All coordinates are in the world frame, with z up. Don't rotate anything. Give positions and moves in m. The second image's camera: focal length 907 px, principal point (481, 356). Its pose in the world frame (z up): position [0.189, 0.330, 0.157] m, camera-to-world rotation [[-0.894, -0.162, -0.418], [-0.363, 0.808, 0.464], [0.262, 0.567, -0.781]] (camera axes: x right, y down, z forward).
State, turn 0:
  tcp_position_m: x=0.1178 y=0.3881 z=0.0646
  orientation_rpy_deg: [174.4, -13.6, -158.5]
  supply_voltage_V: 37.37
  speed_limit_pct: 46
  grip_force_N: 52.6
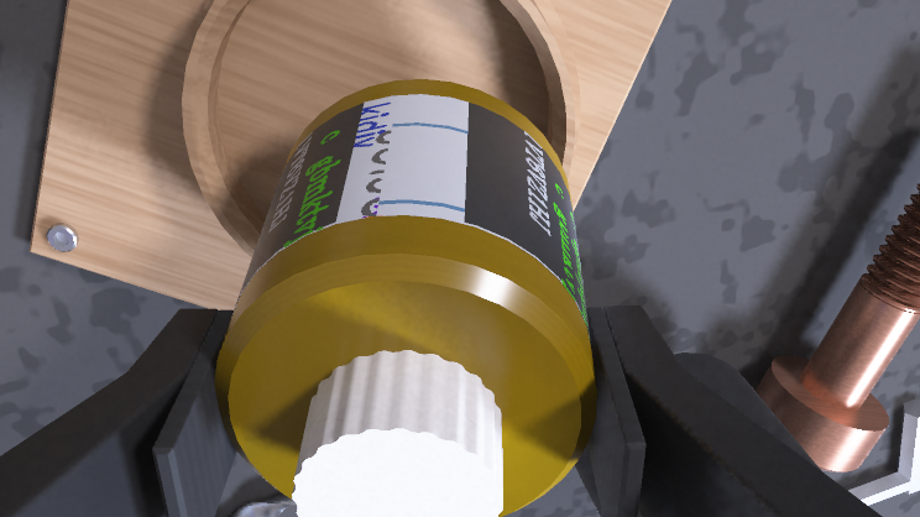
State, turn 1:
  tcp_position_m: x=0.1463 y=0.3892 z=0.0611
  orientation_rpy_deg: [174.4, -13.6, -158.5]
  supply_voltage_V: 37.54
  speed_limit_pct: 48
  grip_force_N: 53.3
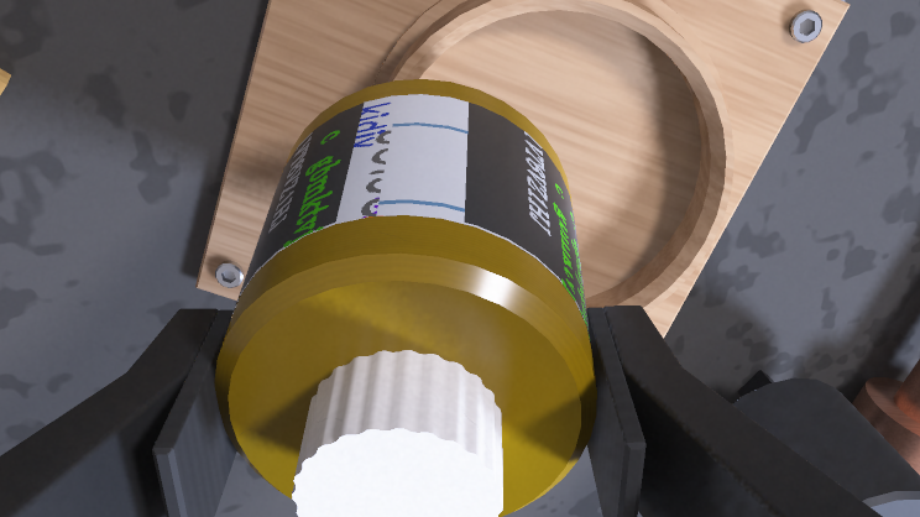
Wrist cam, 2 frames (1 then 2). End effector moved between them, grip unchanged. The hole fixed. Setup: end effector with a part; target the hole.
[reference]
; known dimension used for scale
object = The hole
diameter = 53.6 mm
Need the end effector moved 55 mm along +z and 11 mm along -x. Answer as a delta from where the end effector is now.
x=-0.0110 y=0.0000 z=0.0550

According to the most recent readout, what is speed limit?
48%

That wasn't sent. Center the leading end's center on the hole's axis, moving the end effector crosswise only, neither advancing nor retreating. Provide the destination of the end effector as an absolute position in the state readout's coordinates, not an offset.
x=0.1287 y=0.3809 z=0.0658
